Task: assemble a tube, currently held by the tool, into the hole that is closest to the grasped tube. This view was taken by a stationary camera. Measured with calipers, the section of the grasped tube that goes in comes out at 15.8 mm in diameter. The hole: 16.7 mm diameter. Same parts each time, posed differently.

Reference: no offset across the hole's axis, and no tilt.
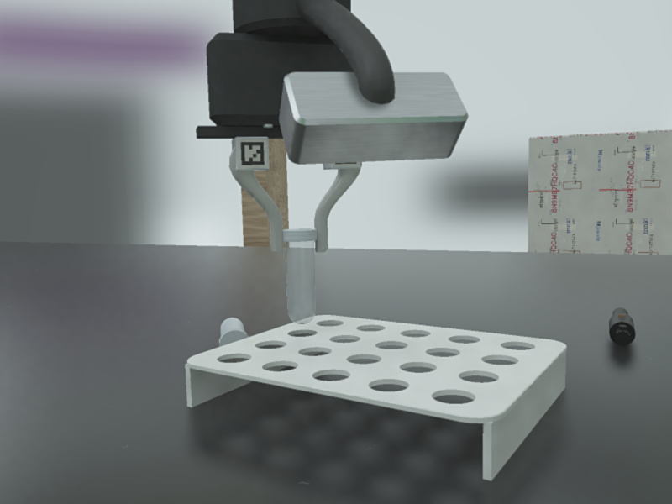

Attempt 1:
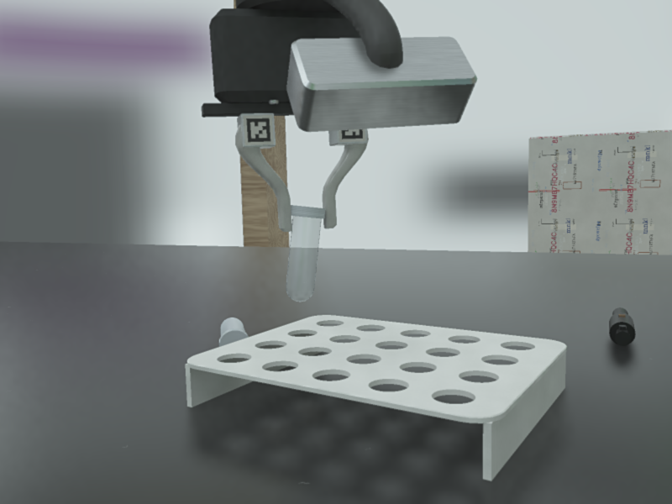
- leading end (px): (298, 301)
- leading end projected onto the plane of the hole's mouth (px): (299, 333)
